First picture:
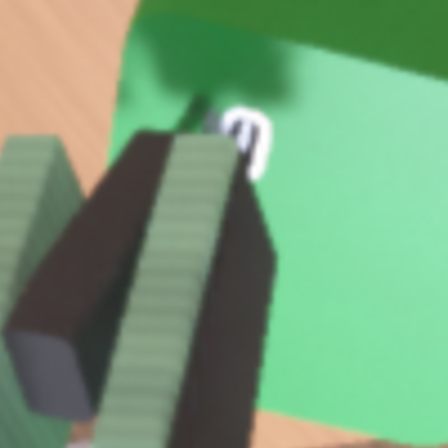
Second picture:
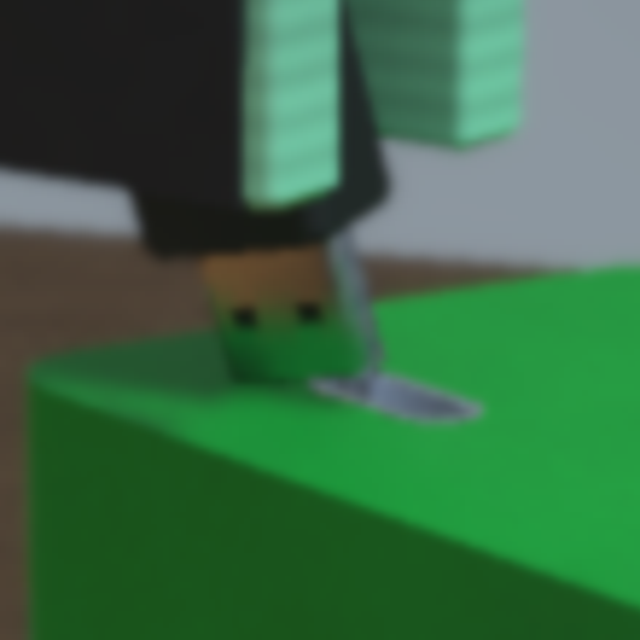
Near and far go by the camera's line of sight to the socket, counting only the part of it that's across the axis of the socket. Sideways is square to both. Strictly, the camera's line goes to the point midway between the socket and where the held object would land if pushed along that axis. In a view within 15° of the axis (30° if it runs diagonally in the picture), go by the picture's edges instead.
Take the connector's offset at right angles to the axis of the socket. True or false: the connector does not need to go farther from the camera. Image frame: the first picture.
False

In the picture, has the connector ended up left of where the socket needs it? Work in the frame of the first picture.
Yes

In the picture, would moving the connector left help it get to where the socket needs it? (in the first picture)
No

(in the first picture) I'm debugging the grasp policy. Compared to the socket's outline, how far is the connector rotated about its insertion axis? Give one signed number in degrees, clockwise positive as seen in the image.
-21°

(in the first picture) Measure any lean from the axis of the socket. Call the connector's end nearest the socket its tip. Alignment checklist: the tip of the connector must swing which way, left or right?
left

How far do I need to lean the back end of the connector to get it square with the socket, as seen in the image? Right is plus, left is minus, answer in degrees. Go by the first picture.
13°

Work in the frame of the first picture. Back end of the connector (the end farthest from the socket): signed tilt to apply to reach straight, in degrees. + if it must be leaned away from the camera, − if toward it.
7°
